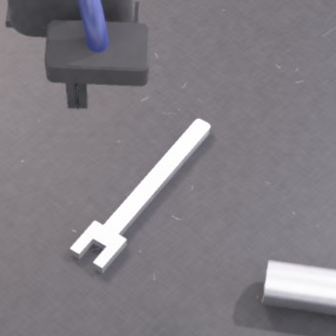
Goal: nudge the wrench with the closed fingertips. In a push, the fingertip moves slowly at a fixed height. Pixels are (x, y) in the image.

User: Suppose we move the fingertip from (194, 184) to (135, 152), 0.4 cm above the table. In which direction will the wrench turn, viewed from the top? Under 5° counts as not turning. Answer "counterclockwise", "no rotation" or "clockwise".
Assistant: counterclockwise
